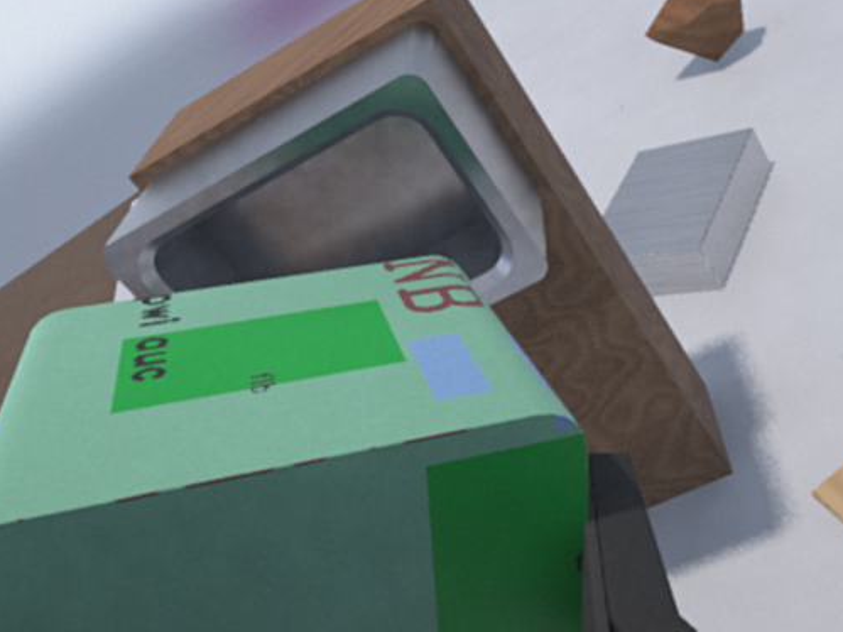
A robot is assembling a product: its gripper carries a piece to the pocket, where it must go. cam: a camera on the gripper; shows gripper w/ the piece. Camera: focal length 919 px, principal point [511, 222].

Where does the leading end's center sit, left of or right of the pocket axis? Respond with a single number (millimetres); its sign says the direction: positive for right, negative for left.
-2.1
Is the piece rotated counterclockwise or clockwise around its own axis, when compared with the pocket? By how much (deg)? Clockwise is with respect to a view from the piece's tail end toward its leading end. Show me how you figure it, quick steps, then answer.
Across its leading end, its midline runs from [47, 435] to [470, 358]
Matched to the pocket, that would run from [99, 521] to [438, 272]
So it's rolled about 30° clockwise
=> clockwise, 30°
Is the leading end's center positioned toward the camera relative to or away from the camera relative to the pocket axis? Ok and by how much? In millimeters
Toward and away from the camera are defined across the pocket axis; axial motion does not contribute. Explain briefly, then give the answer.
Leading end at [272, 394], pocket at [326, 263]
Gap along the axis ≈ 42.0 mm
Pushed straight in, it lands at [322, 234]
Its miss has a component of 26.1 px toward the camera
Scale that way ≈ 4.82 px/mm
Offset = 26.1 / 4.82 = 5.4 mm
=> toward, 5.4 mm
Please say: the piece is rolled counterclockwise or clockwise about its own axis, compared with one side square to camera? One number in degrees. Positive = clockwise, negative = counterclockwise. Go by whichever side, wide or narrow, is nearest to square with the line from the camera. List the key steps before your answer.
Across its leading end, its midline runs from [47, 435] to [470, 358]
Square to the camera, that would run from [48, 439] to [469, 354]
So it's rolled about 1° clockwise
=> +1
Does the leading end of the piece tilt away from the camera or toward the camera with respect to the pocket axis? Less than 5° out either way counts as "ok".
away
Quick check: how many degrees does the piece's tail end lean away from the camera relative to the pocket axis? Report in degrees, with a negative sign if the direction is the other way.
-16
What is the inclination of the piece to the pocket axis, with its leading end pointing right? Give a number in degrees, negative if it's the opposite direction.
-12
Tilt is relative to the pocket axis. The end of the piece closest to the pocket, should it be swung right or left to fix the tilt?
It should be swung right.
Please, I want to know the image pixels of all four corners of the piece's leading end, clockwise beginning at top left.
[20, 315], [464, 250], [475, 458], [72, 544]
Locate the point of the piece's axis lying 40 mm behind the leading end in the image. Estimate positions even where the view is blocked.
[304, 592]
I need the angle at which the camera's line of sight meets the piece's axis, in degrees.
28°
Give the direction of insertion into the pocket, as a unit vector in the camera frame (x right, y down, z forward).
[-0.02, -0.50, 0.87]
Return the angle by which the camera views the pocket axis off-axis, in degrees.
34°
